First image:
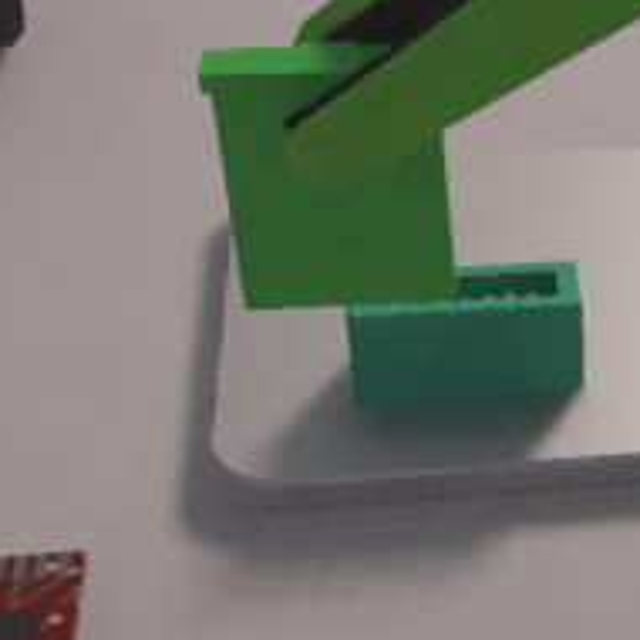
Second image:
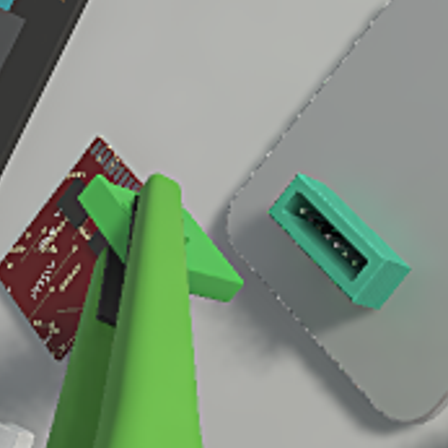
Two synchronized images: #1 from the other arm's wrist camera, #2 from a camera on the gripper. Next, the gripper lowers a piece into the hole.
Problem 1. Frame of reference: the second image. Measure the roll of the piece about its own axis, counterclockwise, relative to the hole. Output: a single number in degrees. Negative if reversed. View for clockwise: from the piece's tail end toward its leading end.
-2

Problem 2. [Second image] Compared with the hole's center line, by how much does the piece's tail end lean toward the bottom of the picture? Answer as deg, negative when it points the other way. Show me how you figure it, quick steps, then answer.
Leading end at (206, 254)
20 mm back along its center line: (141, 235)
If it were straight, that would be at (142, 236)
The difference has a component of 0.8 px toward the top of the picture
At about 6.01 px/mm, that's 0.8 / 6.01 = 0.1 mm
Its tail end leans asin(0.1 / 20) = 0° that way
Final answer: 0

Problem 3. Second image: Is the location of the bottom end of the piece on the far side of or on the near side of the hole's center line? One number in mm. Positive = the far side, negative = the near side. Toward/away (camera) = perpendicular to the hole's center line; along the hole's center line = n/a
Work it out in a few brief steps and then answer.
The second image: leading end at (206, 254), hole at (324, 234)
The first image: leading end at (352, 294), hole at (464, 287)
Let g be the gap along the axis, d the offset away from the second image's camera, and s the offset downward in the second image
s ≈ 9.8 mm
In the second image it looks 19.6 mm out along the axis: 0.48 g + 0.87 d - 0.04 s = 19.6
In the first image it looks -0.1 mm out along the axis: 0.84 g - 0.24 d - 0.49 s = -0.1
Solving: g = 10.5 mm, d = 17.2 mm
Final answer: +17.2

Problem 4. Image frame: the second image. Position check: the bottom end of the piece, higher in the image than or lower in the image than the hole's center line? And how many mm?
Lower, 9.8 mm
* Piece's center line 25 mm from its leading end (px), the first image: (325, 73)
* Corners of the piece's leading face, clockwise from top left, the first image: (248, 285), (456, 276), (456, 302), (244, 312)
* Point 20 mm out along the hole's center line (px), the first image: (453, 131)
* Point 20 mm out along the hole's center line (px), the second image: (270, 215)
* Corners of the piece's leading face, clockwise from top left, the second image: (185, 207), (245, 283), (228, 304), (169, 227)
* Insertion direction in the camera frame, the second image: [0.50, 0.34, 0.80]
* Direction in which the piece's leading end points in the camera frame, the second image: [0.51, 0.34, 0.79]
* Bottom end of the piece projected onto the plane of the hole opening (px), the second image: (235, 262)
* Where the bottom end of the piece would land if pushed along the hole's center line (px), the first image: (361, 377)
